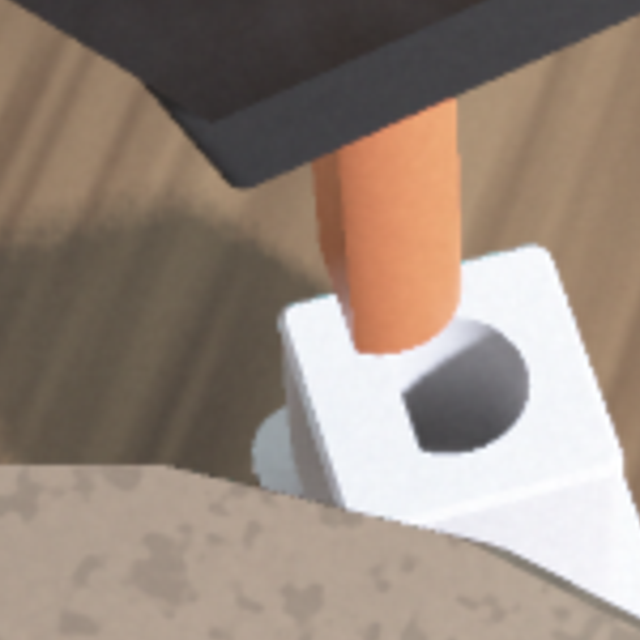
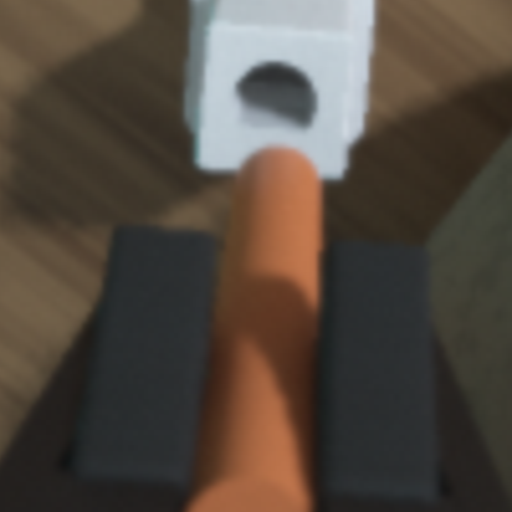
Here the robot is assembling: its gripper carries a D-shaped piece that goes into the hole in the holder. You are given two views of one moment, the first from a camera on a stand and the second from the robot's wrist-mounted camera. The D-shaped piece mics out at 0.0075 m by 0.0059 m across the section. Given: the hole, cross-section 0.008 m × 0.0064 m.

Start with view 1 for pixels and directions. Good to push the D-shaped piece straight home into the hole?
Not yet. Shift the D-shaped piece 0.003 m right and 0.002 m to the far side. Then guide it straight in.

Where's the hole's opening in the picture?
(448, 384)

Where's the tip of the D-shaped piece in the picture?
(381, 286)

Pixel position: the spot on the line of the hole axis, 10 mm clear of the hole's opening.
(443, 273)

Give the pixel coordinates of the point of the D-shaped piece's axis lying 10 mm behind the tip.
(373, 164)

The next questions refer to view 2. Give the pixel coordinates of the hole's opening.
(274, 103)

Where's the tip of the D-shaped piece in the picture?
(277, 187)

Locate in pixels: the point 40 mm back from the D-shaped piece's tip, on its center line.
(256, 432)

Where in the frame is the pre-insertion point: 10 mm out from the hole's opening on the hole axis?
(270, 143)

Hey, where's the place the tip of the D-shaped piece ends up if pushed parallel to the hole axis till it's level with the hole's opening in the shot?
(281, 137)

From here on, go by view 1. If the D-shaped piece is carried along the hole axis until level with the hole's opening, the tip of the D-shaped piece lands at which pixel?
(390, 416)

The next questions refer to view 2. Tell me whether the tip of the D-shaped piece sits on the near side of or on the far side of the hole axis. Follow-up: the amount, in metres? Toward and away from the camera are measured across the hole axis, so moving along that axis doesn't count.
Far side, 0.003 m

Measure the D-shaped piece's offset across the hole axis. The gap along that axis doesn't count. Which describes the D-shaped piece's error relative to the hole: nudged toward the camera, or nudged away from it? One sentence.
It's nudged away from the camera.

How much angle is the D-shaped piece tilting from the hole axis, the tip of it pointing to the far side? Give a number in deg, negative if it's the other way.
0
